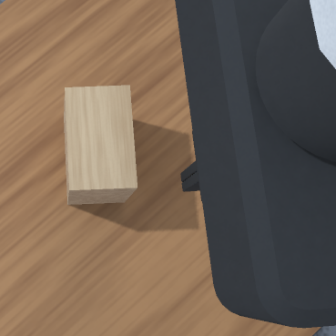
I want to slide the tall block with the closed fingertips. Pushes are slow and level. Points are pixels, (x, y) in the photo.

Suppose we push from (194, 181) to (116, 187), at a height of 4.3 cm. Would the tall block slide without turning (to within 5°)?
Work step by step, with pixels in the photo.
In the photo, it goes mostly left.
The center of mass is at (96, 148). Projected to the push's height, it's at (97, 144).
The push's line passes below the center of mass.
Pushing left, below the center of mass, turns it clockwise.
Answer: No.
